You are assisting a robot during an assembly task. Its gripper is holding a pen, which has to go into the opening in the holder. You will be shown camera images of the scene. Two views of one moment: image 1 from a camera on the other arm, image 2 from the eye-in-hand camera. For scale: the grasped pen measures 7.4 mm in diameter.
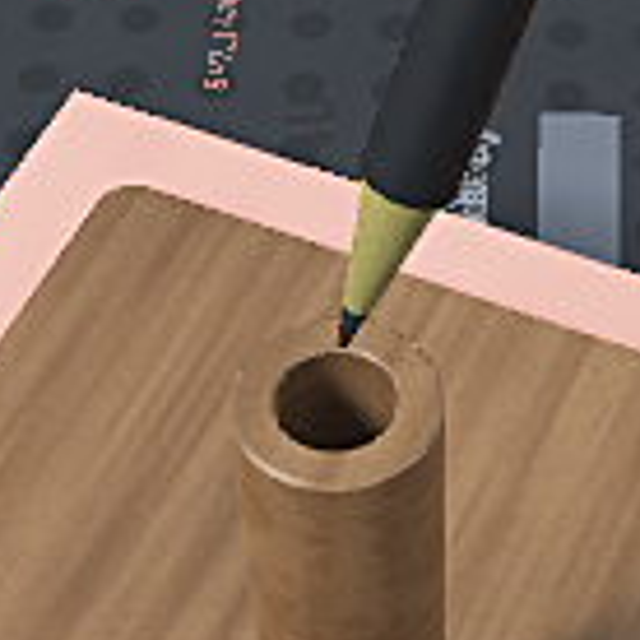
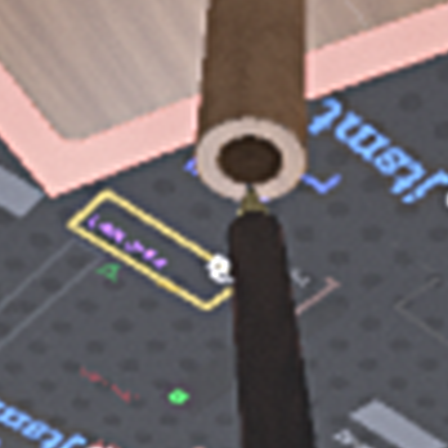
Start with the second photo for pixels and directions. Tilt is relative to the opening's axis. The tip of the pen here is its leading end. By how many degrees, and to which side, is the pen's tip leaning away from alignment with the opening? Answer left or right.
4 degrees, left
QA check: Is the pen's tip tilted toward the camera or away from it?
The tip is tilted 20° away from the camera.
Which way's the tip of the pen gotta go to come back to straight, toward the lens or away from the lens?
Toward
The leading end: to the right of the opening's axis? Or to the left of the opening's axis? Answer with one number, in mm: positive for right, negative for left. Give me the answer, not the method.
+0.1
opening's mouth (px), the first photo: [336, 399]
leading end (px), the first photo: [341, 345]
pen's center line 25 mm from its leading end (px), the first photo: [442, 88]
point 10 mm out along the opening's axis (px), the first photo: [330, 317]
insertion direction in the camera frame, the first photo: [-0.04, 0.64, 0.77]
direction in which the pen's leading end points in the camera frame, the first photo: [-0.34, 0.72, 0.61]
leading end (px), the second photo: [249, 185]
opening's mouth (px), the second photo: [250, 161]
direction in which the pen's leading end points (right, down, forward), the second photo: [0.00, -0.59, 0.81]
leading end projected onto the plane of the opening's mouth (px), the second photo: [250, 157]
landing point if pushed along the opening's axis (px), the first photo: [344, 394]
